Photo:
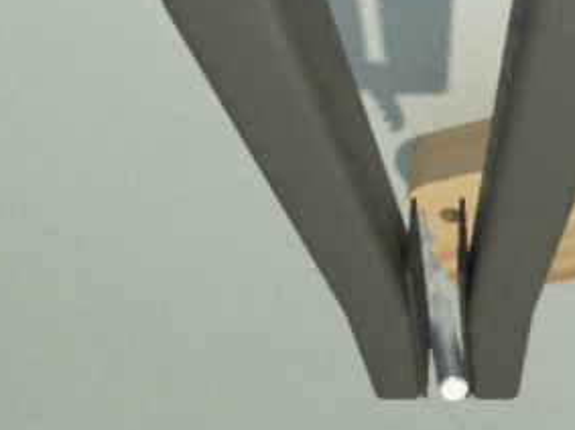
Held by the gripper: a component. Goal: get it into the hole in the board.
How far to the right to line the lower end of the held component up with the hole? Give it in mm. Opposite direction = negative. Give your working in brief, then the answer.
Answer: Leading end at (420, 218), hole at (450, 215)
Gap along the axis ≈ 13.1 mm
Pushed straight in, it lands at (425, 169)
Its miss has a component of 29.9 px to the left
Scale that way ≈ 4.87 px/mm
Offset = 29.9 / 4.87 = 6.1 mm
Answer: 6.1
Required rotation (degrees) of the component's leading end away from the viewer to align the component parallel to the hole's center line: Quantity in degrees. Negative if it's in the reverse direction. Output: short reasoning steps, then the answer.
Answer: If it were straight, the component would be seen about 49° from end-on
It's seen about 29° from end-on
Its rear end leans 49 - 29 = 20° toward the viewer, so its leading end points away from the viewer
Answer: -20
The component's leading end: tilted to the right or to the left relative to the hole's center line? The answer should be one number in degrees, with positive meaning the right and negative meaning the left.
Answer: -9
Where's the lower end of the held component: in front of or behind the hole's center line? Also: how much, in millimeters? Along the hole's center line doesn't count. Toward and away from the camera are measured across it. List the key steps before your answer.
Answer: Leading end at (420, 218), hole at (450, 215)
Gap along the axis ≈ 13.1 mm
Pushed straight in, it lands at (425, 169)
Its miss has a component of 43.4 px toward the viewer
Scale that way ≈ 3.34 px/mm
Offset = 43.4 / 3.34 = 13.0 mm
Answer: In front, 13.0 mm
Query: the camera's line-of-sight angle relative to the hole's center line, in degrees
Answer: 48 degrees
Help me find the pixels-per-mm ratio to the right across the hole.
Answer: 4.7
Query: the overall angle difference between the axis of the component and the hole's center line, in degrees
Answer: 23 degrees
